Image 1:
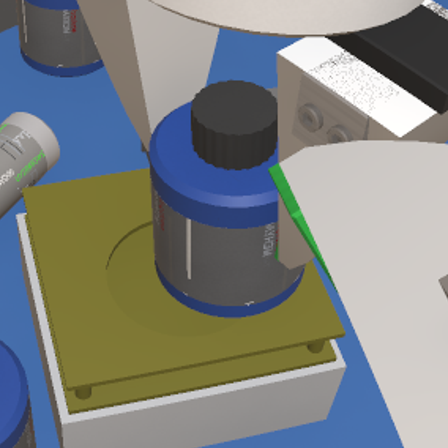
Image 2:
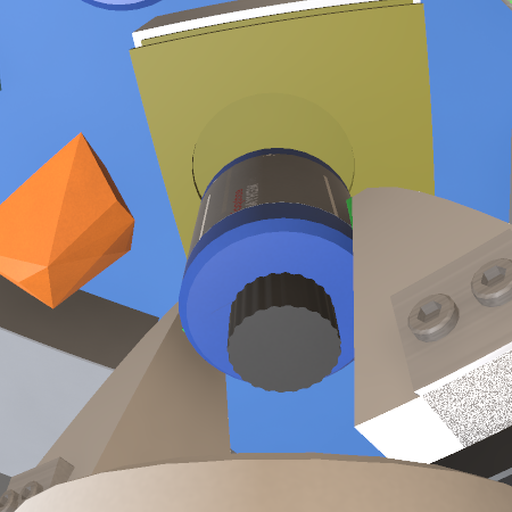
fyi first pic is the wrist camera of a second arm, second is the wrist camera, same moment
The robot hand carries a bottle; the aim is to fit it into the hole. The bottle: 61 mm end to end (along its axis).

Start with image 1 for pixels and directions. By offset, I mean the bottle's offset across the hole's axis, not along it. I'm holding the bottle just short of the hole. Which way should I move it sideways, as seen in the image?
Left.
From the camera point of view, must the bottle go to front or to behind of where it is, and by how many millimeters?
To front, 4.2 mm
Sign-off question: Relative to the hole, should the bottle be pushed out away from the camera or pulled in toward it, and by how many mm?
In toward the camera, 4.2 mm
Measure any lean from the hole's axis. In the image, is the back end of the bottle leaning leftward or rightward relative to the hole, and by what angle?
Leftward, 4°
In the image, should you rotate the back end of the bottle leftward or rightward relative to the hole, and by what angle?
Rightward, 4°
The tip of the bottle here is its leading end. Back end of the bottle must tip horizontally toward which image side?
Right
